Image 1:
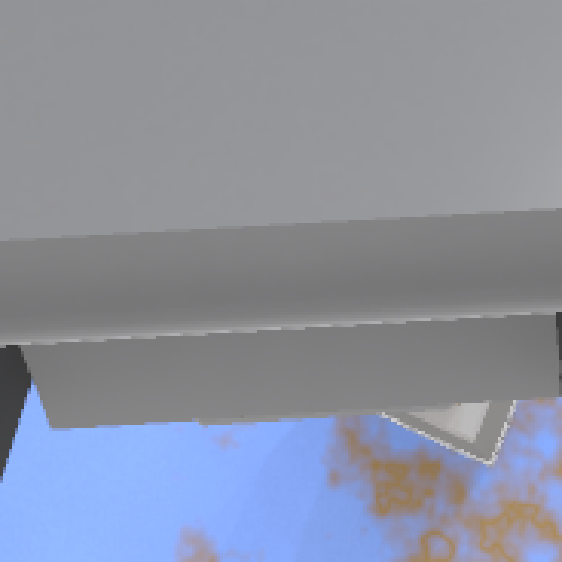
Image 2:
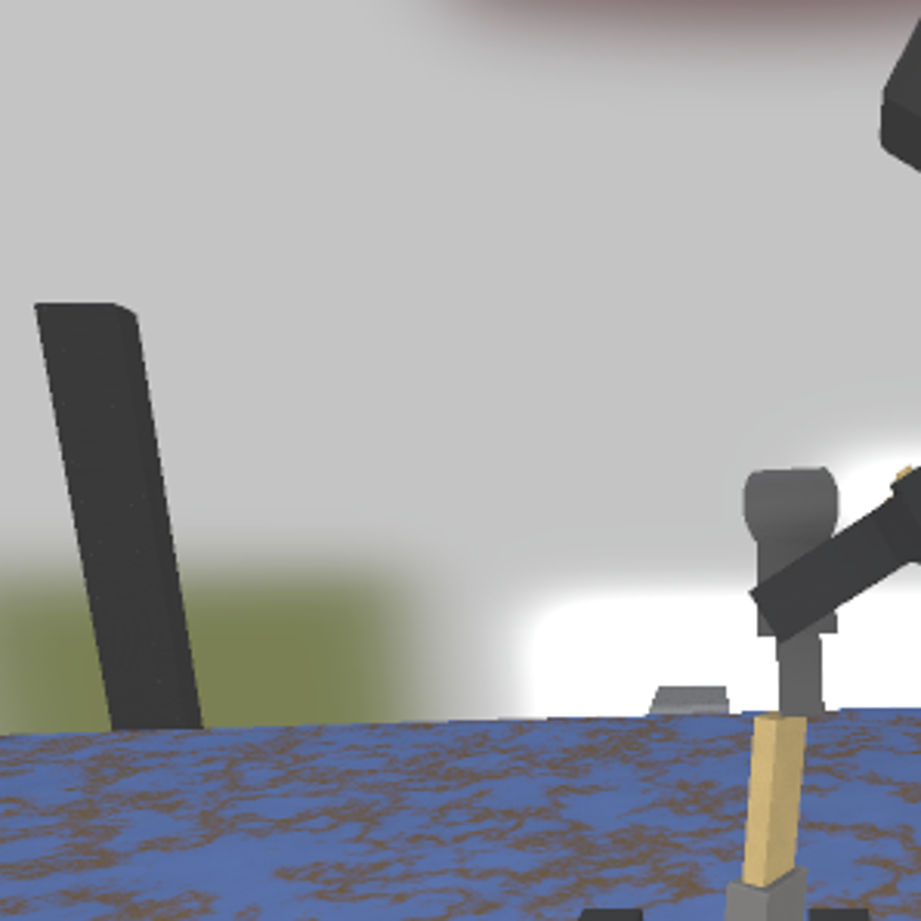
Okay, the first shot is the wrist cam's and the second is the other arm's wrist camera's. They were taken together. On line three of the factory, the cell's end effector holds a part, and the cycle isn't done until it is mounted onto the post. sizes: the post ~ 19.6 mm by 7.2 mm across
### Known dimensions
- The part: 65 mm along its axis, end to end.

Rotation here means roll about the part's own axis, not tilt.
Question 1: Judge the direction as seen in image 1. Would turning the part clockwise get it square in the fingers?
Yes
